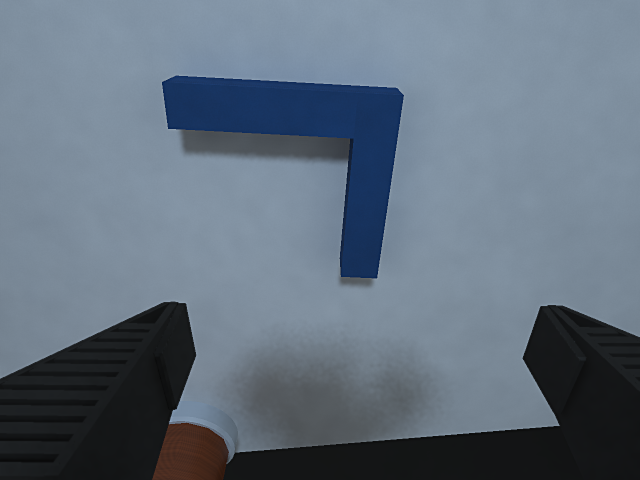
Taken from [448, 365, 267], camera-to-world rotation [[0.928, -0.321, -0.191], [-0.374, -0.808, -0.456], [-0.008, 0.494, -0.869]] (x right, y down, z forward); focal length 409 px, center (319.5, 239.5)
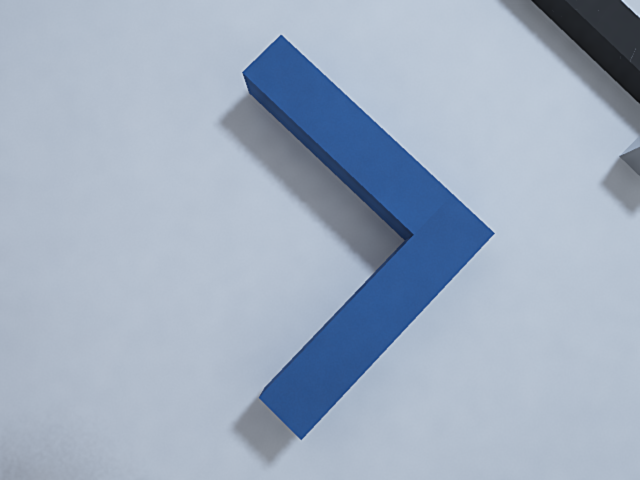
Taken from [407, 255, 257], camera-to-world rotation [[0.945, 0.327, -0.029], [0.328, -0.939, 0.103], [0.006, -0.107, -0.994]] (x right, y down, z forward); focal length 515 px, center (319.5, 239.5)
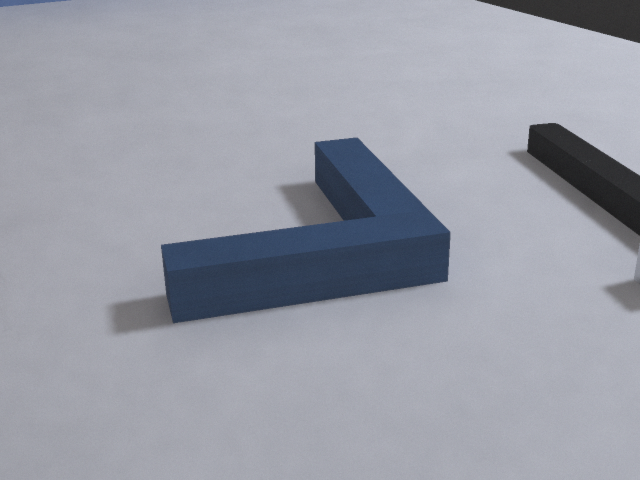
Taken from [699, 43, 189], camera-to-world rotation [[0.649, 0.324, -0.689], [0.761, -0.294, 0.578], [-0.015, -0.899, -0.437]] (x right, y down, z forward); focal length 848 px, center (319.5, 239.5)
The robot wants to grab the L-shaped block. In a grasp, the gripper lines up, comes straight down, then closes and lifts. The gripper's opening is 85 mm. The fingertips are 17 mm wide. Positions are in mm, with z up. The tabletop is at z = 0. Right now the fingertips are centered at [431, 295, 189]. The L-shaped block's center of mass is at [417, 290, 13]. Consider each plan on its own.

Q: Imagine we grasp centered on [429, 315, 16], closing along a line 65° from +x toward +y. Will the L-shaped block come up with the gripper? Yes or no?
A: Yes

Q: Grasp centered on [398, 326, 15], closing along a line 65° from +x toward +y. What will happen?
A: It's held firmly, and lifts cleanly.

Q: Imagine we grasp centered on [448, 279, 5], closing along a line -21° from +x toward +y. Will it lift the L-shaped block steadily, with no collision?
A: Yes

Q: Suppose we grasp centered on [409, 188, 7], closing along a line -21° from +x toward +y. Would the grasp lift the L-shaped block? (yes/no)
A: no

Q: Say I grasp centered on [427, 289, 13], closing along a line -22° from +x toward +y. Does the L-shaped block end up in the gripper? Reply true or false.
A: true

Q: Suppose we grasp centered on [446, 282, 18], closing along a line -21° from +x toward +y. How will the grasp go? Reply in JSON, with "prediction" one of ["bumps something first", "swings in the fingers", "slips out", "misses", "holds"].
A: {"prediction": "holds"}

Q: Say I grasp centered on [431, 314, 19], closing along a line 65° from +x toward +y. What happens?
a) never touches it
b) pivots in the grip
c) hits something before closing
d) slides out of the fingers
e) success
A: e
